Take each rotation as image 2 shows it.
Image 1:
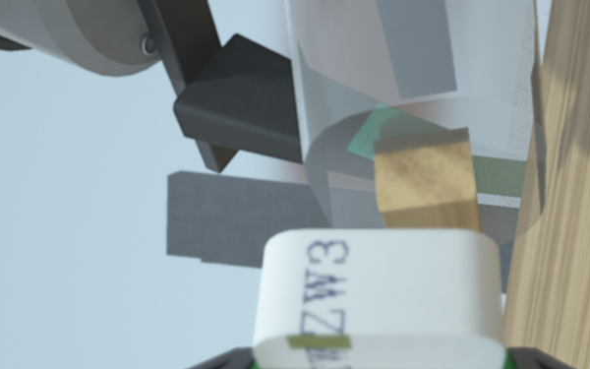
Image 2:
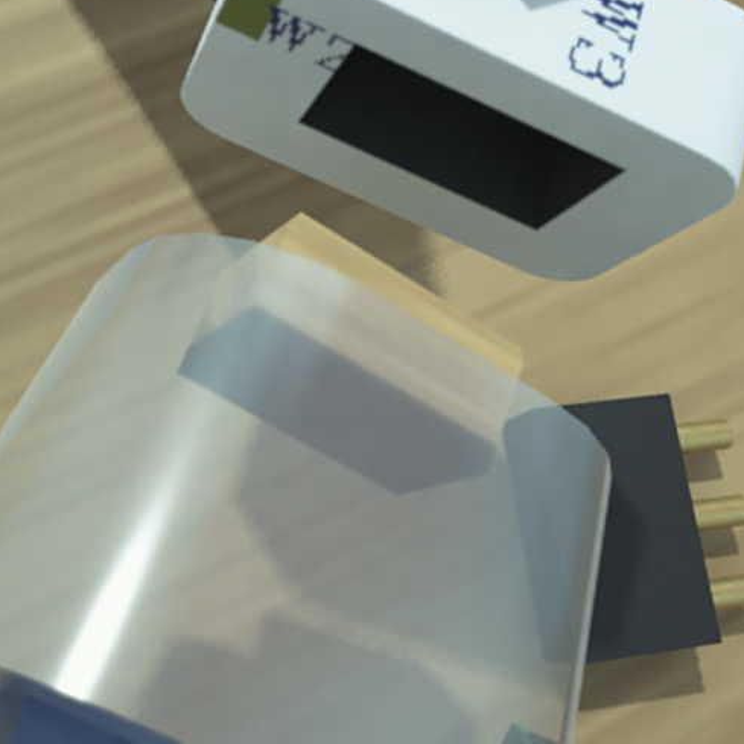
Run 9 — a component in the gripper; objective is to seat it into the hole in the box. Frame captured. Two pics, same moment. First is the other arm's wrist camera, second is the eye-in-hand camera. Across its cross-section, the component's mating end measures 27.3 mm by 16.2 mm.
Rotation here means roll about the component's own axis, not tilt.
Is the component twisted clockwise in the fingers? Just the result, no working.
Yes
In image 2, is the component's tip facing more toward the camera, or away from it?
Away
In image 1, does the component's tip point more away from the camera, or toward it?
Toward
